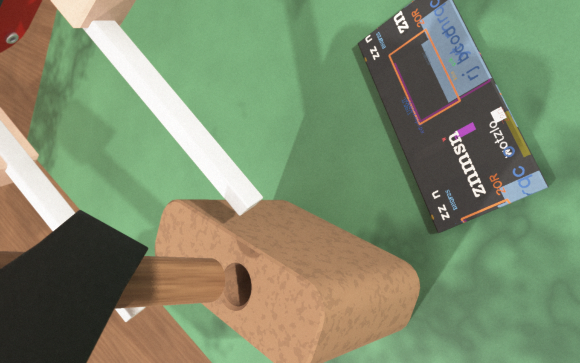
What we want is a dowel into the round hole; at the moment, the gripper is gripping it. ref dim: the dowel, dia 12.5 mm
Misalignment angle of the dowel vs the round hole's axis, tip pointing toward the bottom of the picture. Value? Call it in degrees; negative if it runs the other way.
+6

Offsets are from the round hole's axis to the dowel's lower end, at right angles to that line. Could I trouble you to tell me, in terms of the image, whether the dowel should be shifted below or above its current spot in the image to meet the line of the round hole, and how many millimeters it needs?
Below, 2.5 mm

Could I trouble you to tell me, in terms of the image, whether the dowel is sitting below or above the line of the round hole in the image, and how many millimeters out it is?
Above, 2.5 mm

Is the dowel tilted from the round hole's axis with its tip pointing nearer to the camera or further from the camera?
further

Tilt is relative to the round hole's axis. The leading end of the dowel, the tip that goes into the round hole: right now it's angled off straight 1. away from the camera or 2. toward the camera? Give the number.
1
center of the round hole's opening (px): [233, 284]
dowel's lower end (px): [209, 280]
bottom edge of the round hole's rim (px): [236, 306]
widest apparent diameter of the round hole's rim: 44 px
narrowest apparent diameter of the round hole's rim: 29 px
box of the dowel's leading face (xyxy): [194, 258, 225, 302]
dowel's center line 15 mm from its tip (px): [167, 280]
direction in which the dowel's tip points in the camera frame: [0.59, 0.15, 0.79]
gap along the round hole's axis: 9.5 mm
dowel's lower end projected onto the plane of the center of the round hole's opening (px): [233, 276]
